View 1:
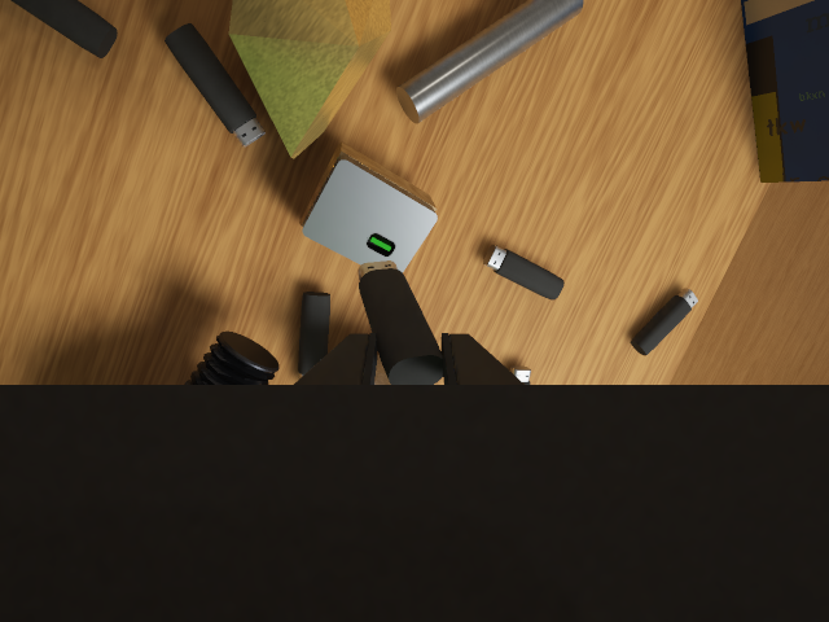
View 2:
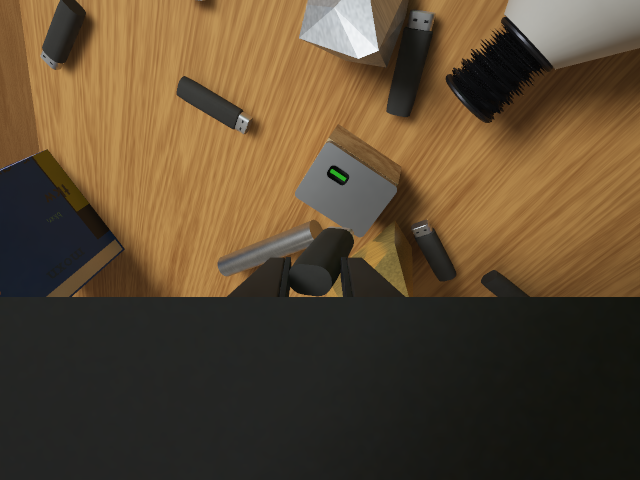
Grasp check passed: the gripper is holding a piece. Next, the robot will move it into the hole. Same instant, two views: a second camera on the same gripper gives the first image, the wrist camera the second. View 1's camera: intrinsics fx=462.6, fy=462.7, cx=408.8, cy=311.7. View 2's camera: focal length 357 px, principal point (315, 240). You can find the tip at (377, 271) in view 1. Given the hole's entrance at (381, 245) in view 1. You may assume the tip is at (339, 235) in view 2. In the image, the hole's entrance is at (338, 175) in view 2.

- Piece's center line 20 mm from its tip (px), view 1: (393, 312)
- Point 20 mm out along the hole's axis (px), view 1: (384, 266)
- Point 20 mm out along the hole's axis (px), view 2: (335, 184)
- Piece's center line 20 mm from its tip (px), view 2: (327, 252)
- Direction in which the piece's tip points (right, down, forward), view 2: [0.24, -0.28, 0.93]
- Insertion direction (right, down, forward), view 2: [0.11, -0.37, 0.92]
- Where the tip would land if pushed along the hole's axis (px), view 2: (344, 199)
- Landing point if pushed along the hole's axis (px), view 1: (370, 215)
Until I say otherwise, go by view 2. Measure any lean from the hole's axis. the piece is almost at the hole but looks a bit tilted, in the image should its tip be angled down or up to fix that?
its tip should be angled up.
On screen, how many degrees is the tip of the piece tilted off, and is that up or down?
5°, down
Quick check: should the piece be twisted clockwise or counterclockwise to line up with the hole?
clockwise
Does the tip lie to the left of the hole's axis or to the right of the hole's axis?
Right
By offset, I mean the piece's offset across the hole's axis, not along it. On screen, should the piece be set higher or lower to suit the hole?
higher
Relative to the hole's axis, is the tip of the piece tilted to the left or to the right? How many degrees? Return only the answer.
8 degrees right
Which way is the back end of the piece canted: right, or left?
It's canted left.
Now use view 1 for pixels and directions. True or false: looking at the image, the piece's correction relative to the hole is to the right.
True
